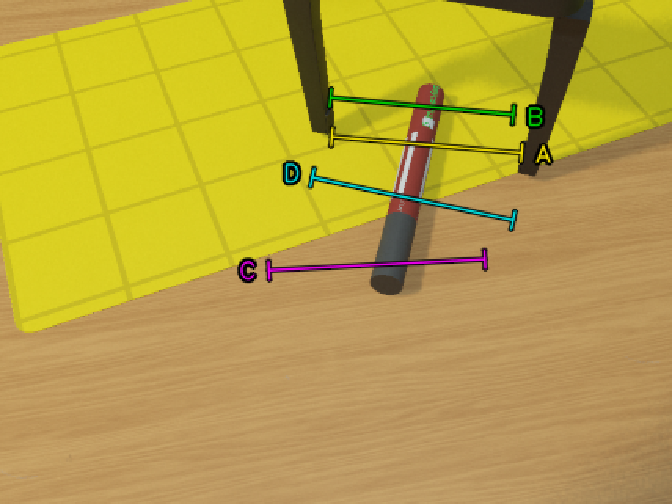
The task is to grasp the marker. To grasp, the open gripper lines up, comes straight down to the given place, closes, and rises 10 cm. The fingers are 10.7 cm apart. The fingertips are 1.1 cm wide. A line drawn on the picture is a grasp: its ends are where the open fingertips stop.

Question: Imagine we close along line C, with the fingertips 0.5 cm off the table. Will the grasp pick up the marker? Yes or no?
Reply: Yes
